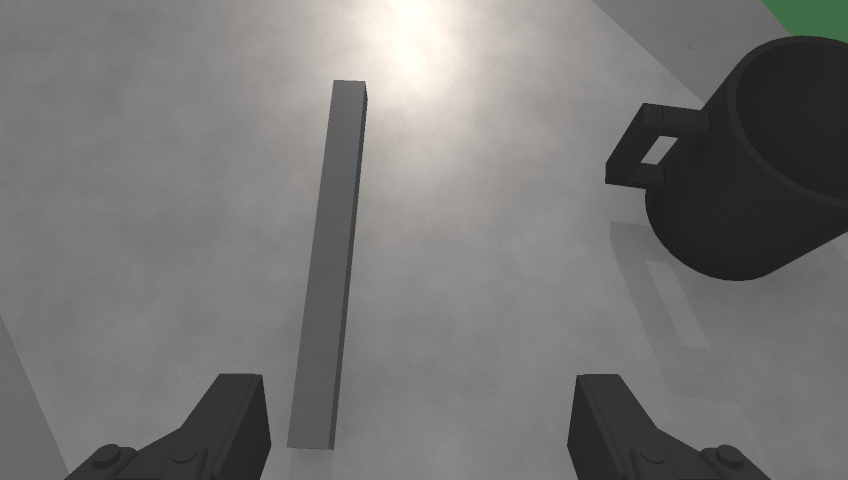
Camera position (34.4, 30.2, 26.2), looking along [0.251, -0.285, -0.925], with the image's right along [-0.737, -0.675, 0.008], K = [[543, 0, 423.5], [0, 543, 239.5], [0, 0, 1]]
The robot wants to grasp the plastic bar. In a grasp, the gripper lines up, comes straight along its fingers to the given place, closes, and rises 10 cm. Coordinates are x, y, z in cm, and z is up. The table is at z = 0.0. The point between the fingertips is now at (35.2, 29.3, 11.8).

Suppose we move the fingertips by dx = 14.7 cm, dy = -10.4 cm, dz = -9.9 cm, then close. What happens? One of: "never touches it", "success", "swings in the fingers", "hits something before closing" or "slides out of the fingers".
success

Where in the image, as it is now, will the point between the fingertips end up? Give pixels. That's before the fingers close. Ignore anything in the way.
(350, 89)

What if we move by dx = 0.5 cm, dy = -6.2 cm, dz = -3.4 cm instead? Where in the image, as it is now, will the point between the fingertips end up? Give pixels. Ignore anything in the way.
(531, 271)
